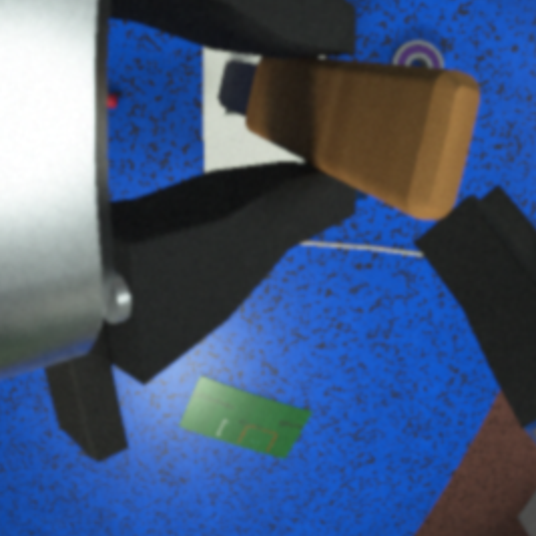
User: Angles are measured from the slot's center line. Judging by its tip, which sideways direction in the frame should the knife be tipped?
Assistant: Right
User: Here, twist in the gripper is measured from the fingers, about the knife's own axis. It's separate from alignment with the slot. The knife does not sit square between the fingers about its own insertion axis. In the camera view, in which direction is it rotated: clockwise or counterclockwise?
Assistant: Clockwise
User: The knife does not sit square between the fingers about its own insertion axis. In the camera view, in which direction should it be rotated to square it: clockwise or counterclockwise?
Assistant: Counterclockwise
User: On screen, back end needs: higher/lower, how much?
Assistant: Higher, 5.7°
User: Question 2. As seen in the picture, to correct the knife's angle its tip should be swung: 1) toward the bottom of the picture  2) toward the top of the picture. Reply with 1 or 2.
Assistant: 1
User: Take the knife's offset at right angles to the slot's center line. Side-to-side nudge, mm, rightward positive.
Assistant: 3 mm
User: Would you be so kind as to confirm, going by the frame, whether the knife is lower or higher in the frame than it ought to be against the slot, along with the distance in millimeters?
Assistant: Higher, 2 mm
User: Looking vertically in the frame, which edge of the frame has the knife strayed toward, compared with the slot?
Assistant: The top edge
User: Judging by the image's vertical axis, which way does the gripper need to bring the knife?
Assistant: Down
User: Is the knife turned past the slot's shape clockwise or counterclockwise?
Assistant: clockwise
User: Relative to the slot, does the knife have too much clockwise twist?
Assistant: Yes.
